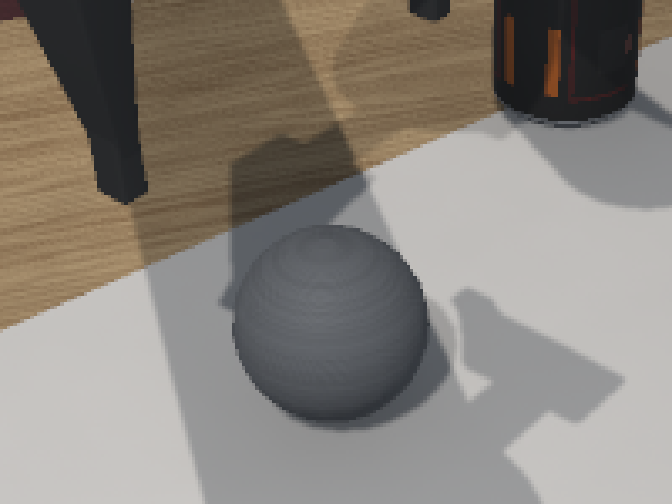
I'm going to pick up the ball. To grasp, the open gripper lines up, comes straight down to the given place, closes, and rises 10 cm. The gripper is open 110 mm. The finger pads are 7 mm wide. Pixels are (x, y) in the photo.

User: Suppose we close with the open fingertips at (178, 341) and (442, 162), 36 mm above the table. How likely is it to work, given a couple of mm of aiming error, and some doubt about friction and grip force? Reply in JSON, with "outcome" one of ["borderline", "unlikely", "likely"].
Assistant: {"outcome": "unlikely"}
